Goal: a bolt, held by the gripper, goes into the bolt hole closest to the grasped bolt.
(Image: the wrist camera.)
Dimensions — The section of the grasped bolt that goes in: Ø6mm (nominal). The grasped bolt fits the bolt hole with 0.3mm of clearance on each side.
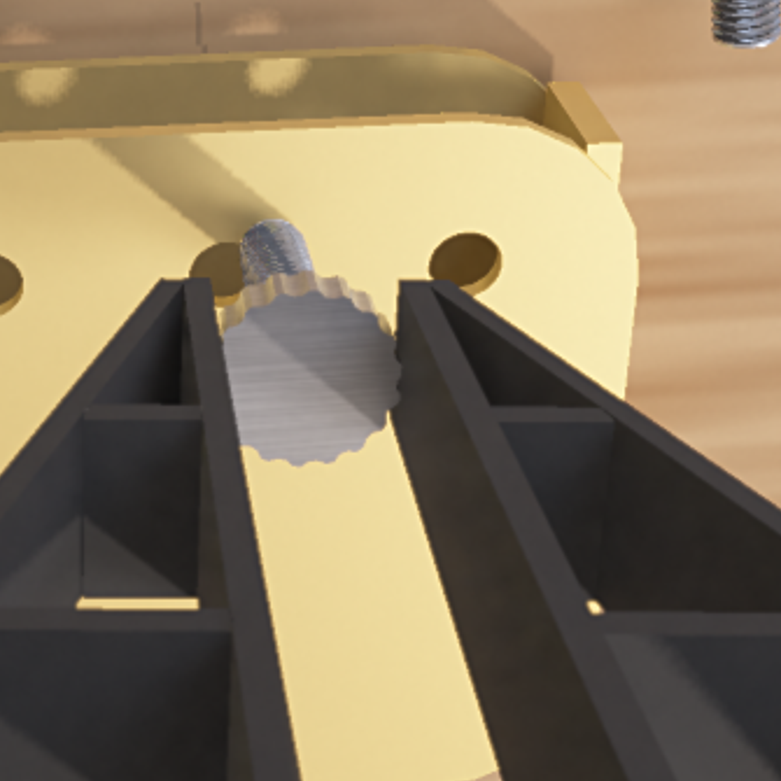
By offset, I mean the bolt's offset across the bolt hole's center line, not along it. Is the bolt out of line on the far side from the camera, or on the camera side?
On the camera side, 1.7 mm.

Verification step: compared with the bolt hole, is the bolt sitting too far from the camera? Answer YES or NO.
NO

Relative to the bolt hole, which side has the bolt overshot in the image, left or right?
Right

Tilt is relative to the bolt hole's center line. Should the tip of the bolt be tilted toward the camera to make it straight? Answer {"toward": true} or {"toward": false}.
{"toward": true}

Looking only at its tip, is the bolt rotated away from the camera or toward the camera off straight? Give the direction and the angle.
Away from the camera, 7°

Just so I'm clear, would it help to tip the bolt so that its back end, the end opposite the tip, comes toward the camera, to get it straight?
No
